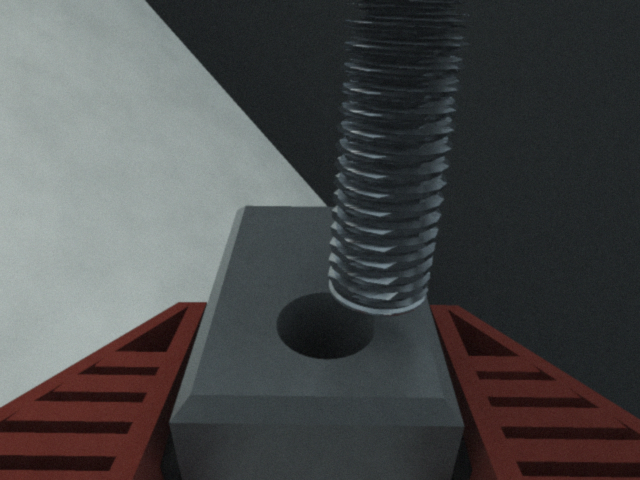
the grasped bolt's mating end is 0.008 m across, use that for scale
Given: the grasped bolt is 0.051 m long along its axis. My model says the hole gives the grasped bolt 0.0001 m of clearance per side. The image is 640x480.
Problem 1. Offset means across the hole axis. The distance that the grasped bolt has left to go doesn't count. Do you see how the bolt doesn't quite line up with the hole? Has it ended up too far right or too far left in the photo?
It's ended up too far right.

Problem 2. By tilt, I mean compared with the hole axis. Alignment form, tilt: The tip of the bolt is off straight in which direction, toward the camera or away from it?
The tip is off straight by 5° toward the camera.
